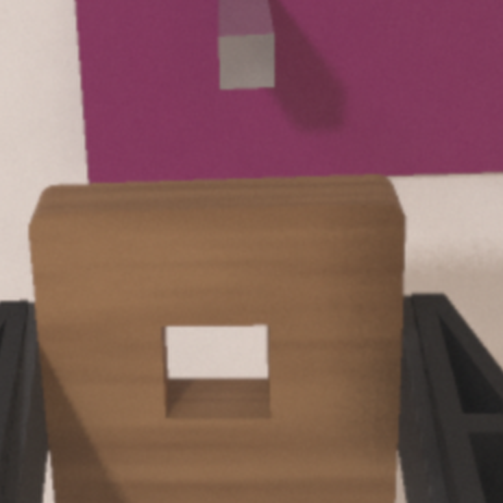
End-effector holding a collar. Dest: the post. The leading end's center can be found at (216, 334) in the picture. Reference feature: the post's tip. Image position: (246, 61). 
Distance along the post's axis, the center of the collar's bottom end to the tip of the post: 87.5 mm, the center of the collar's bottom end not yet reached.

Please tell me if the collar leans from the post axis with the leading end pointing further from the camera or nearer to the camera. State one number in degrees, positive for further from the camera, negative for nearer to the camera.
0.0
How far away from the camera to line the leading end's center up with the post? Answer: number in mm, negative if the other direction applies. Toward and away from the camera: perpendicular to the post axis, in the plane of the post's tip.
-8
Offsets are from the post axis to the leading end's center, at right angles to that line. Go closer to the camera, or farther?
Closer.
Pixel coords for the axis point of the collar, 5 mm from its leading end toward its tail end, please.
(216, 356)
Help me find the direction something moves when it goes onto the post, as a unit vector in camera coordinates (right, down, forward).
[0.15, -0.39, 0.91]
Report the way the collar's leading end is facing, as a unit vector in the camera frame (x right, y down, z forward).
[0.15, -0.39, 0.91]
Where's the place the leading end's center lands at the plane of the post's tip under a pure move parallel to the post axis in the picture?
(216, 109)
